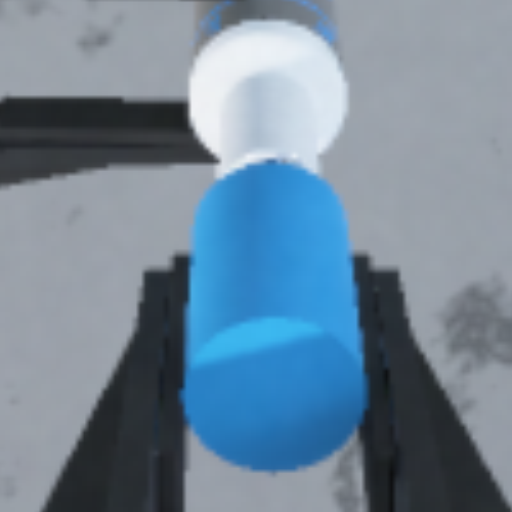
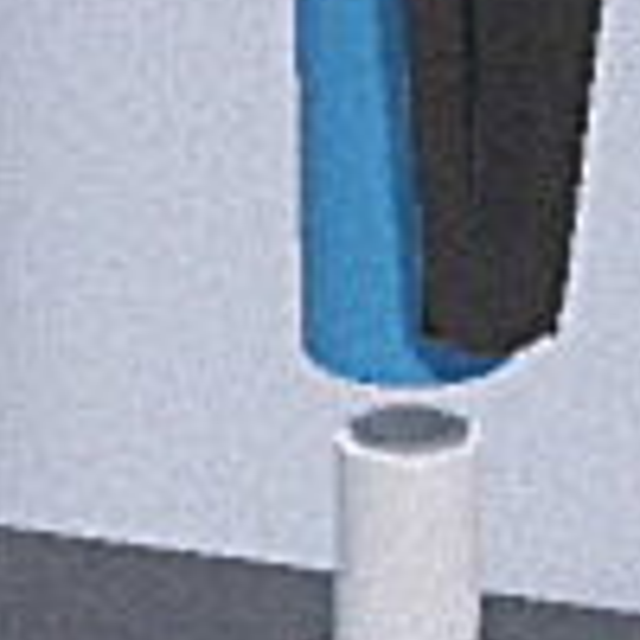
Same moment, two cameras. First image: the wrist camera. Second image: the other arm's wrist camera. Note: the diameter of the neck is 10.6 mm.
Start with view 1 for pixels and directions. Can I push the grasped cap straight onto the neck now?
Yes. It's lined up and straight, so slide it straight on.
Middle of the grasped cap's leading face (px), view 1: [270, 229]
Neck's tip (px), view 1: [269, 197]
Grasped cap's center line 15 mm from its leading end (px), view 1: [272, 315]
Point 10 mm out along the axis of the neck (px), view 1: [270, 248]
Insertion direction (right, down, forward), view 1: [0.00, -0.35, 0.94]
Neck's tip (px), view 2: [408, 430]
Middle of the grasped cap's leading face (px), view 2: [409, 348]
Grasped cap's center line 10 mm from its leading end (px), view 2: [410, 210]
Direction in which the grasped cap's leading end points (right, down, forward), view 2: [0.00, 0.90, 0.44]
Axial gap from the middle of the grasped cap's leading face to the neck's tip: 6.3 mm
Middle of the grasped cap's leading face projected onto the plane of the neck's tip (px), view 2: [408, 430]
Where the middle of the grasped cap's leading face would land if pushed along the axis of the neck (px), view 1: [269, 197]

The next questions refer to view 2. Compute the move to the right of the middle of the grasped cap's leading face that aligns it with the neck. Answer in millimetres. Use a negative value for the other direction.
0.0
